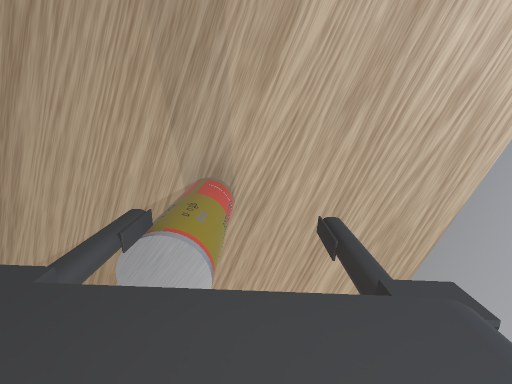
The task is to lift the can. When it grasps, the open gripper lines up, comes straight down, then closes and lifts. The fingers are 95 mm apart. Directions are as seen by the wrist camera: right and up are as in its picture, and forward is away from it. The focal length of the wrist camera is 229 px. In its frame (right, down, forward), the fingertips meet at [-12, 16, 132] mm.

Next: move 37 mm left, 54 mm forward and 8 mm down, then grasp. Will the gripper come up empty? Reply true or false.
false

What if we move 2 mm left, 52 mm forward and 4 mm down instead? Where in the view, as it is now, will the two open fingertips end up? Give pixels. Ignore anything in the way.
[179, 215] and [297, 220]

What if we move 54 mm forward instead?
[182, 209] and [299, 214]
